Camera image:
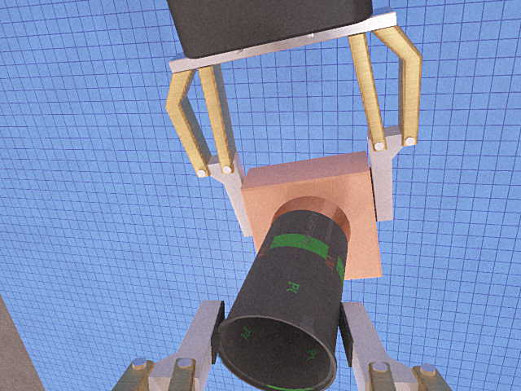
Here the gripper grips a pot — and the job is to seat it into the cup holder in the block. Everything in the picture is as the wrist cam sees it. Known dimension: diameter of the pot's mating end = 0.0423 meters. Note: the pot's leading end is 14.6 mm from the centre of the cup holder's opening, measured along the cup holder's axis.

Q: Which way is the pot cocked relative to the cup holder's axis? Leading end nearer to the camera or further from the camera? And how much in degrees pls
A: nearer, 8 degrees

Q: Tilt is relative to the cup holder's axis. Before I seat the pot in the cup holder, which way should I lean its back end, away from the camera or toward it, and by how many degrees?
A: Toward the camera, by 8 degrees.

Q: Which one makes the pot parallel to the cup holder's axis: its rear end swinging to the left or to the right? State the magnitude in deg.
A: right, 7 degrees

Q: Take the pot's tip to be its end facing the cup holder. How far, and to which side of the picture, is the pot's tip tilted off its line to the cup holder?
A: 7° to the right

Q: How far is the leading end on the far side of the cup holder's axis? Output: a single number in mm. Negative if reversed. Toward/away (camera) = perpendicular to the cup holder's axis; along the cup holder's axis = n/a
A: -2.1

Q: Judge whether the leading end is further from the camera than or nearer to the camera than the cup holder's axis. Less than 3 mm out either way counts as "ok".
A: ok
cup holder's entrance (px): (310, 231)
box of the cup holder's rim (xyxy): [270, 196, 350, 264]
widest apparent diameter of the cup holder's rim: 80 px
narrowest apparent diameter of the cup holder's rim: 68 px
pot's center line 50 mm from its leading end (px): (285, 316)
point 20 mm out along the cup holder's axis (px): (308, 251)
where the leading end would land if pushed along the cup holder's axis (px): (308, 228)
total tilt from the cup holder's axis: 11 degrees
